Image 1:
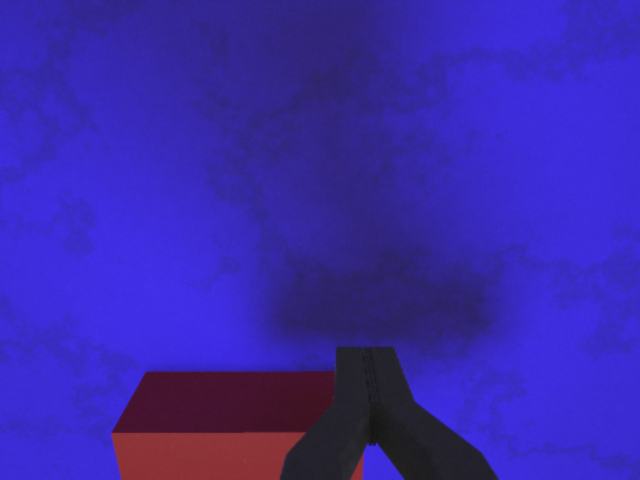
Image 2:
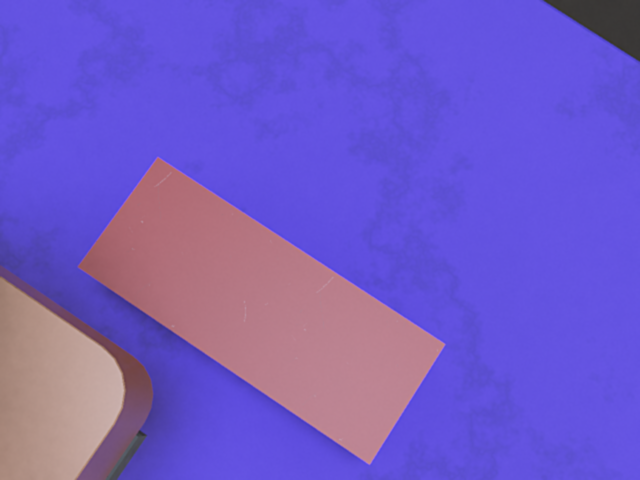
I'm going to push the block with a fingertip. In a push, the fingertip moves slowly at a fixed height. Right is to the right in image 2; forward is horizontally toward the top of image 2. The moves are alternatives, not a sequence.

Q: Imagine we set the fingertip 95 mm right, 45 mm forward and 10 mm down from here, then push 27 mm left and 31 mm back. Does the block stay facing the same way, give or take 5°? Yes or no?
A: Yes

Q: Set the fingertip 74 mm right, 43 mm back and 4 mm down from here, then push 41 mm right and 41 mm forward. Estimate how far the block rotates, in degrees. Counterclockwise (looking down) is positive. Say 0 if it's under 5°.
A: 37

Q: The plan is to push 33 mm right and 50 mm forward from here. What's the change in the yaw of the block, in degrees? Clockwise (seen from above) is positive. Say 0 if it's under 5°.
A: 34

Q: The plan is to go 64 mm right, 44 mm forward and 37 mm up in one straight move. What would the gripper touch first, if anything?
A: Nothing

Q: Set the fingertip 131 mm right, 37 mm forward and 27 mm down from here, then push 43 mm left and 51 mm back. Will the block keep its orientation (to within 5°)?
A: No.

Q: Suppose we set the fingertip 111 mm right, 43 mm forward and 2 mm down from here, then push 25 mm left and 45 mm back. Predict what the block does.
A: It slides, and turns clockwise by about 30° (seen from above).
